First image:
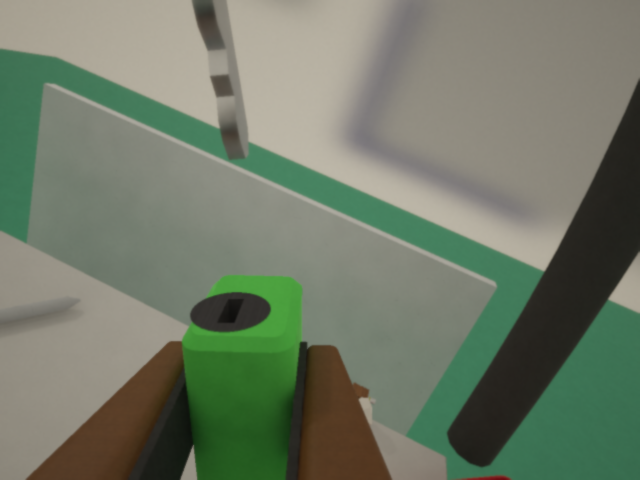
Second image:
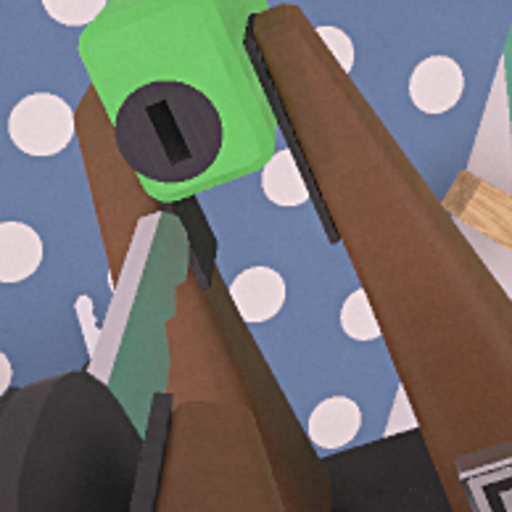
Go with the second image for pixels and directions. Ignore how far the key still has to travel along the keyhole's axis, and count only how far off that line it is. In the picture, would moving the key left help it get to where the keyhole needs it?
Yes
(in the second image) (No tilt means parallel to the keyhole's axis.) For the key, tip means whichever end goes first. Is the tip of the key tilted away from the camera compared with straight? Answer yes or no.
no
